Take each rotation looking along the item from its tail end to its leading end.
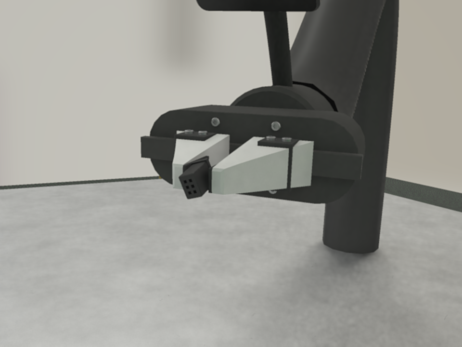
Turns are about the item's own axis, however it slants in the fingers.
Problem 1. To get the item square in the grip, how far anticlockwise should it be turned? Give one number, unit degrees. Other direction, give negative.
18.5
